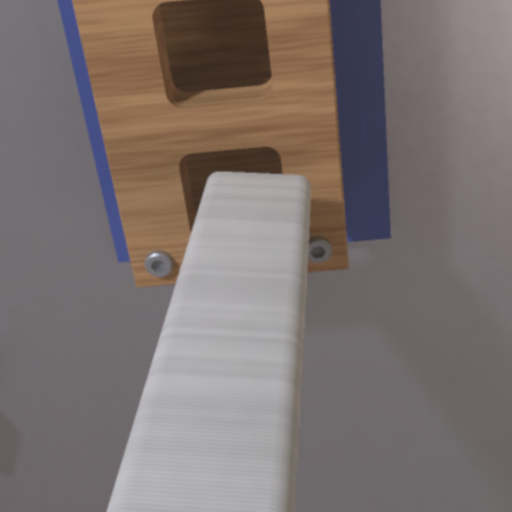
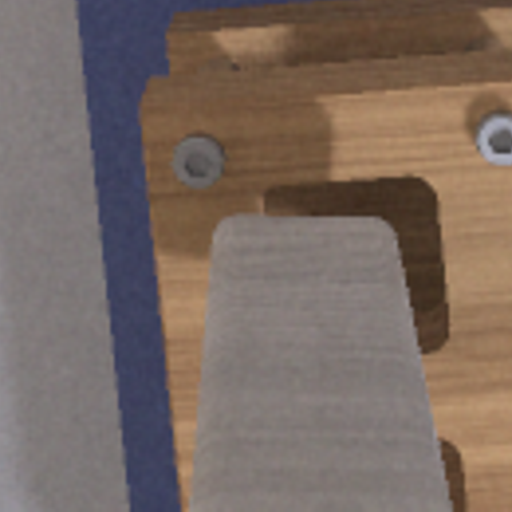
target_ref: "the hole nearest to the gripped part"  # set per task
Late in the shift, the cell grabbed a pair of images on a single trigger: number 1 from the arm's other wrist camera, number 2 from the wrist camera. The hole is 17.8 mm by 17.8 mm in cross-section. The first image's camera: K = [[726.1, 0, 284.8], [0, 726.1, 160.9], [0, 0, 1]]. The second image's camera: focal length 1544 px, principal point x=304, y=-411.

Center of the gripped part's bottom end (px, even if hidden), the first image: x=259, y=215
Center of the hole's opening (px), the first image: x=234, y=195
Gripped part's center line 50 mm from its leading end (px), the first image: x=217, y=468
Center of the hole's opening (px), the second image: x=352, y=270
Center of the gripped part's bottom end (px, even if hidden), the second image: x=302, y=306
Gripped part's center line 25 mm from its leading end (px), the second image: x=310, y=454
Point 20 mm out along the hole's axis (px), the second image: x=349, y=387
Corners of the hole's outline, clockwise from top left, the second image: x=252, y=187, x=435, y=173, x=452, y=352, x=270, y=365
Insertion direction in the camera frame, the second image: [0.04, -0.05, 1.00]
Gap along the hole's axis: 7 mm
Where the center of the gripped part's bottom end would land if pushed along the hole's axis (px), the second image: x=306, y=268
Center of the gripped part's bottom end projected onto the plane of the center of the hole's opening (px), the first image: x=260, y=195

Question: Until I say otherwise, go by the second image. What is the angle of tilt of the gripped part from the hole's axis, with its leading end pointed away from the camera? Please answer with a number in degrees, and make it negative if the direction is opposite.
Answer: 3.9

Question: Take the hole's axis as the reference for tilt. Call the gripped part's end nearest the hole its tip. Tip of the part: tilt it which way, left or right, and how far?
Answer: 3.6° to the right

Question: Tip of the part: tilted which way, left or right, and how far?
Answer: 3.6° to the left

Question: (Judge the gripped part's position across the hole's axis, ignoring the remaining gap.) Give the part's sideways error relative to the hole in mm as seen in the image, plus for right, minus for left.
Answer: -5 mm

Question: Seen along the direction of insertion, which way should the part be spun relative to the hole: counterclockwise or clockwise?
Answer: It should be spun counterclockwise.

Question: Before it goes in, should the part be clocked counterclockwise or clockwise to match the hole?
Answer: counterclockwise
